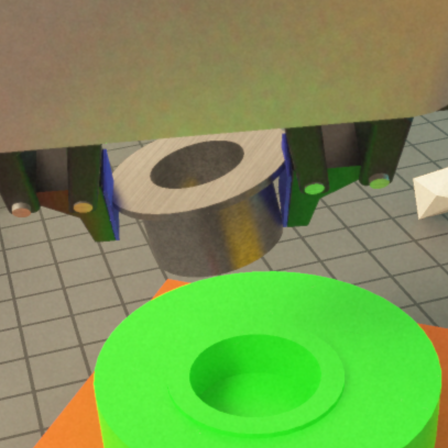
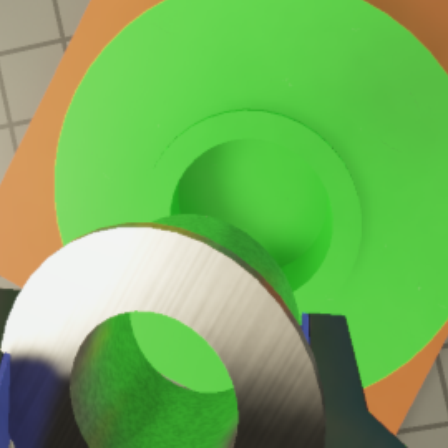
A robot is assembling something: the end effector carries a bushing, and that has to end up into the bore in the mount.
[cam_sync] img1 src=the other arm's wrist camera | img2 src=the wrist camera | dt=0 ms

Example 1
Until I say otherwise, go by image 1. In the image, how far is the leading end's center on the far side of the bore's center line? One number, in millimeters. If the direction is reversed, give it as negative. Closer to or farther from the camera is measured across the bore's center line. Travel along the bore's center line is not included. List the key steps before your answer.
Image 1: leading end at (218, 238), bore at (254, 373)
Image 2: leading end at (197, 318), bore at (250, 220)
Let g be the gap along the axis, d the offset away from image 1's camera, and s the offset to the right in image 1
s ≈ -8.1 mm
In image 1 it looks 36.1 mm out along the axis: 0.78 g + 0.63 d + 0.01 s = 36.1
In image 2 it looks 16.4 mm out along the axis: 0.36 g - 0.93 d + 0.01 s = 16.4
Solving: g = 46.2 mm, d = 0.2 mm
=> +0.2

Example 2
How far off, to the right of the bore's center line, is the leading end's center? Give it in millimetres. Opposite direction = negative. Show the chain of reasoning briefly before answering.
Leading end at (218, 238), bore at (254, 373)
Gap along the axis ≈ 46.5 mm
Pushed straight in, it lands at (226, 374)
Its miss has a component of 27.6 px left
Scale that way ≈ 3.42 px/mm
Offset = 27.6 / 3.42 = 8.1 mm
=> -8.1

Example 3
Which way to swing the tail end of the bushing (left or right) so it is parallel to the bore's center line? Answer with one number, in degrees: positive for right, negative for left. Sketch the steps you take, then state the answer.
Leading end at (218, 238)
20 mm back along its center line: (199, 173)
If it were straight, that would be at (213, 171)
The difference has a component of 14.4 px left
At about 3.93 px/mm, that's 14.4 / 3.93 = 3.7 mm
Its tail end leans asin(3.7 / 20) = 11° that way, so its leading end points right
=> +11
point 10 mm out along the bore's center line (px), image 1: (253, 346)
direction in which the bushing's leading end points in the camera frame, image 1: [0.29, 0.81, 0.52]
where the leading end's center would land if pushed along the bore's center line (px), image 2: (216, 215)

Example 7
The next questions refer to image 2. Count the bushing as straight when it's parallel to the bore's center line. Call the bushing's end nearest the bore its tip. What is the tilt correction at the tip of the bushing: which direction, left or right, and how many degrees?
Left, 11°
